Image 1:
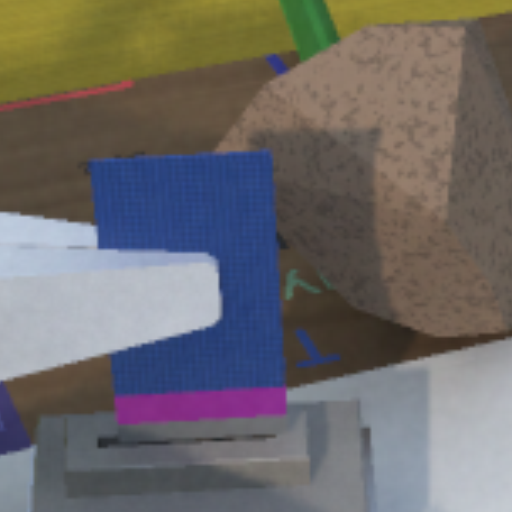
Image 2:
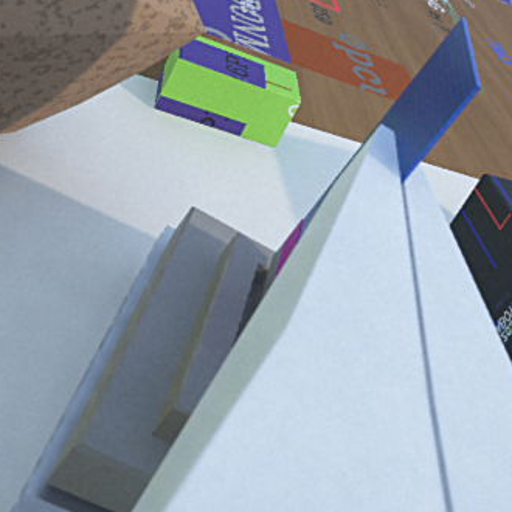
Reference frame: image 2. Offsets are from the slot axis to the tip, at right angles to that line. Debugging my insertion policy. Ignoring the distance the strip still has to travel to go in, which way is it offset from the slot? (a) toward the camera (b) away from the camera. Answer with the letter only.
b
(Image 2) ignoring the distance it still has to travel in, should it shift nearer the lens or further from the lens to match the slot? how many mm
nearer the lens, 3.2 mm
